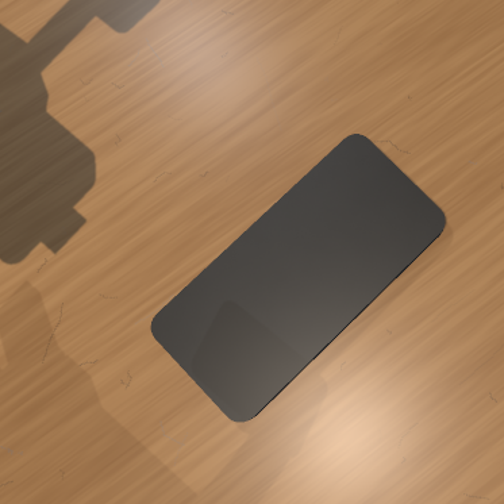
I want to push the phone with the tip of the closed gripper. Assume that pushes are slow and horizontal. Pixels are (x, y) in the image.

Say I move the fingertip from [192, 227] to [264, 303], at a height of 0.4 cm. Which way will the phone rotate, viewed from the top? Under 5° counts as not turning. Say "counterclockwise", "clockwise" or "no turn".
counterclockwise
